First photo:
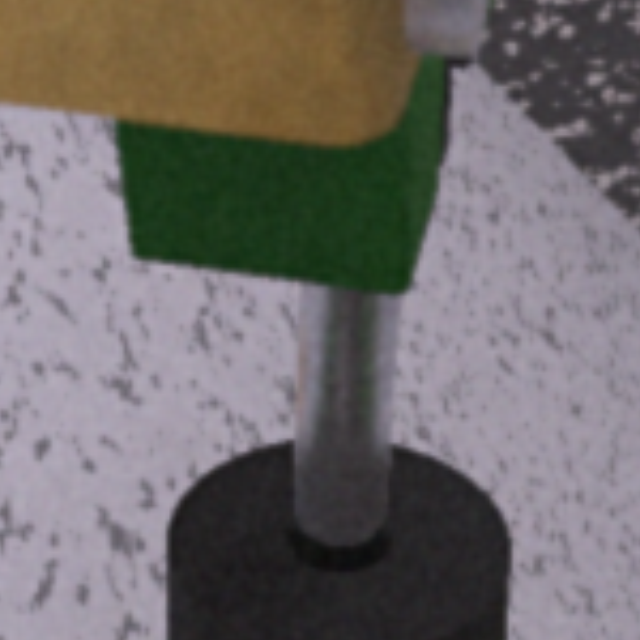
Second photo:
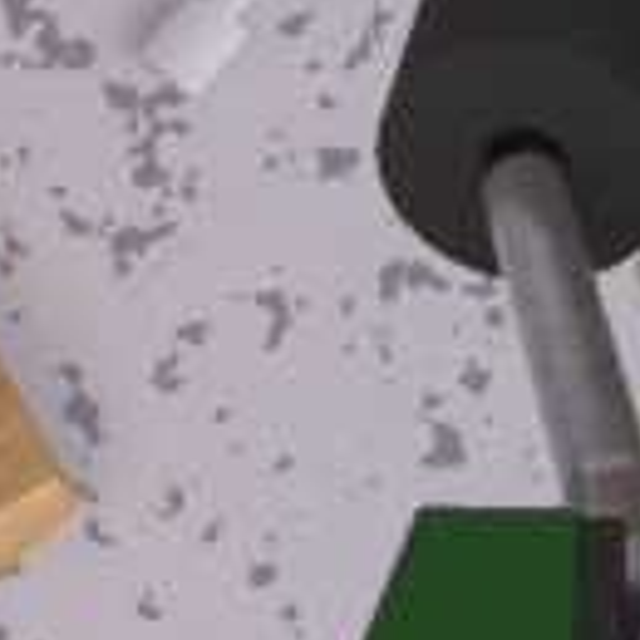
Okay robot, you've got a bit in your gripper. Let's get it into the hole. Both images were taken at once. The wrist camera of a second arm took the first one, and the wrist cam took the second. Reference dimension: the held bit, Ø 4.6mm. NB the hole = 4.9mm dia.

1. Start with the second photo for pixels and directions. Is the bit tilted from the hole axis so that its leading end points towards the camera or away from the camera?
Away
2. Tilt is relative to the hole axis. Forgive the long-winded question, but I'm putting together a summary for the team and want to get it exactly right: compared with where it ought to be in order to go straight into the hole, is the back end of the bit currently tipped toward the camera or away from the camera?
Toward
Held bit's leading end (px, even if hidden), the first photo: [339, 511]
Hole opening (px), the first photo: [338, 537]
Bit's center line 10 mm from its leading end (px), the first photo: [345, 385]
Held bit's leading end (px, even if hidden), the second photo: [521, 183]
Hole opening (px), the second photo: [524, 165]
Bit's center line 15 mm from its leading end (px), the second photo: [572, 359]
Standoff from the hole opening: 1.6 mm
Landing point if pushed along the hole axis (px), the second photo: [526, 164]
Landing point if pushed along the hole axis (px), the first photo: [339, 538]
